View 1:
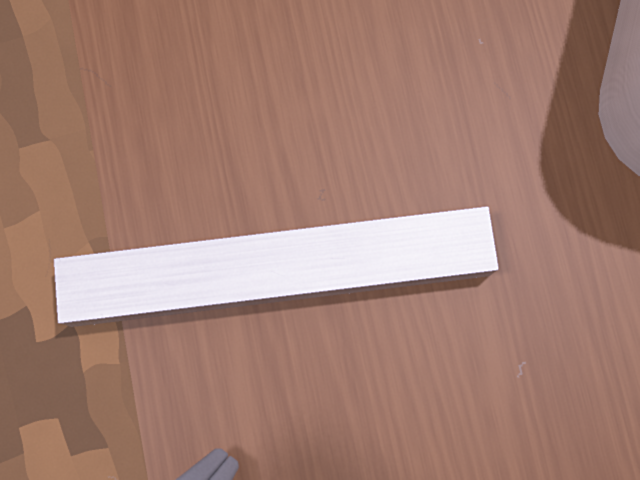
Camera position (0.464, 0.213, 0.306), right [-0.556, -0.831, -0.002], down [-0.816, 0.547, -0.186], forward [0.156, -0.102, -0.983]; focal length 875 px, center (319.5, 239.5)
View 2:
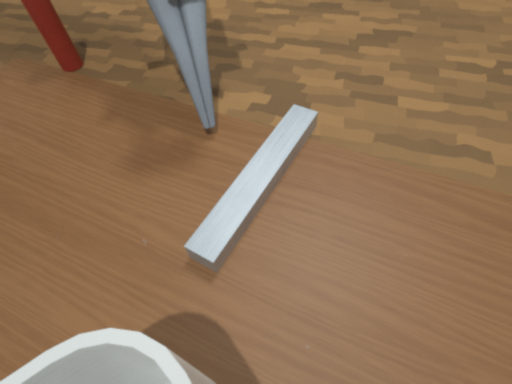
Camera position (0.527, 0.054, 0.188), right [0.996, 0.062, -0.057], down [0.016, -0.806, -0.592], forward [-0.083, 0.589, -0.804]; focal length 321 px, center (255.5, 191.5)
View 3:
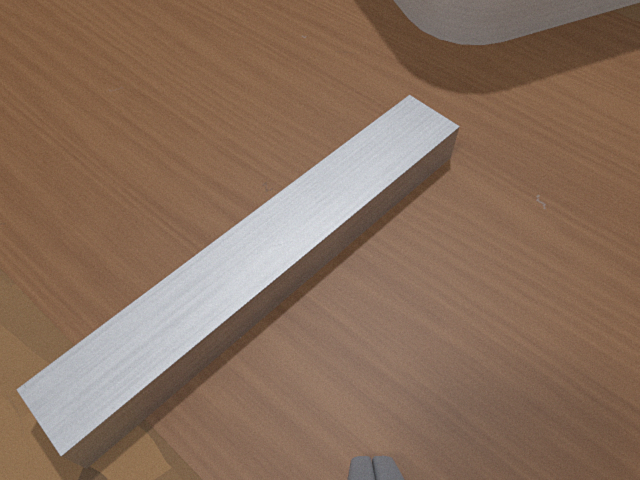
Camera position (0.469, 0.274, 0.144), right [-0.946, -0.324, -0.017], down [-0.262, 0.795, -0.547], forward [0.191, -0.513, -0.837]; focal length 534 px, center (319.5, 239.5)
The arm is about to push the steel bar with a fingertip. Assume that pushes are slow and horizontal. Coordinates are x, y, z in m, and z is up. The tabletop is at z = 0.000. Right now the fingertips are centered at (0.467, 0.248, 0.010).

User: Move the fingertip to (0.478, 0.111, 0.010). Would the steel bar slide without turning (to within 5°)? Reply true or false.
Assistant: false
